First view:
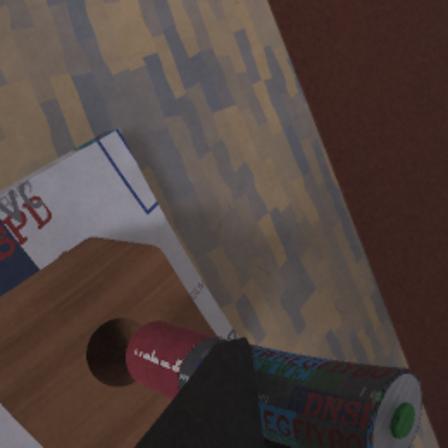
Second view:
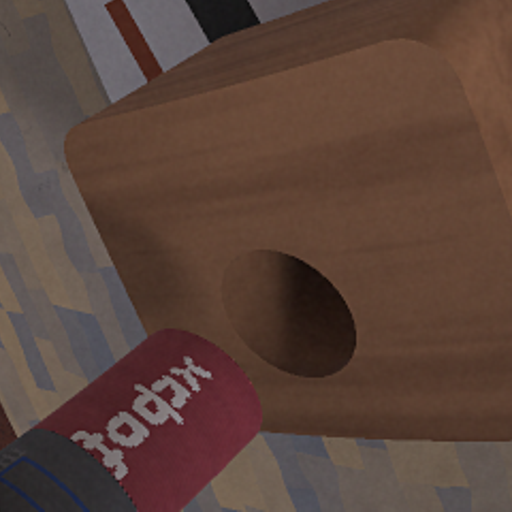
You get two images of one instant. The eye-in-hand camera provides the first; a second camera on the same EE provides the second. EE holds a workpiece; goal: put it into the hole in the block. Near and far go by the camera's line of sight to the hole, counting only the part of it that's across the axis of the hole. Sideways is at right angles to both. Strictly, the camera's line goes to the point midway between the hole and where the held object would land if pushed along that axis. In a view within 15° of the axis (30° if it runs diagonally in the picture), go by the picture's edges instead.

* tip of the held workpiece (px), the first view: [156, 354]
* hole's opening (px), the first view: [120, 353]
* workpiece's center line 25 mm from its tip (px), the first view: [224, 379]
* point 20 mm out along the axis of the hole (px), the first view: [163, 372]
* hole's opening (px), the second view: [286, 316]
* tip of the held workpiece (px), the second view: [201, 386]
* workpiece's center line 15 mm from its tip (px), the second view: [118, 460]
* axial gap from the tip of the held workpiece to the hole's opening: 14.1 mm
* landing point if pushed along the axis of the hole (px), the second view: [267, 323]
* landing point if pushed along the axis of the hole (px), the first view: [127, 341]
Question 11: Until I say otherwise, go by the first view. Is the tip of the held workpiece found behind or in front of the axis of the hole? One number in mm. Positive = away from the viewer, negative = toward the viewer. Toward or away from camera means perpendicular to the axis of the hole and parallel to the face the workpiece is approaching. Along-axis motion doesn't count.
0.6
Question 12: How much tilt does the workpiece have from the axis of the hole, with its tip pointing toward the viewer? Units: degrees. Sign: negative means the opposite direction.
0
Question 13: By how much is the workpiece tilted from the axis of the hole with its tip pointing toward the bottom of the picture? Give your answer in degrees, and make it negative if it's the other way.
0
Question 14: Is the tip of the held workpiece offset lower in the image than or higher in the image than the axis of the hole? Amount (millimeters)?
3.9 mm higher
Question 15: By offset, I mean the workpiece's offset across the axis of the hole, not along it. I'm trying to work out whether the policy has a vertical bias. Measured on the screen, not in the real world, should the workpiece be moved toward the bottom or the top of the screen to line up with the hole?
Bottom
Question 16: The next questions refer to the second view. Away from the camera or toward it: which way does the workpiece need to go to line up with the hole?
toward
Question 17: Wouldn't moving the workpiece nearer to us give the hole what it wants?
Yes
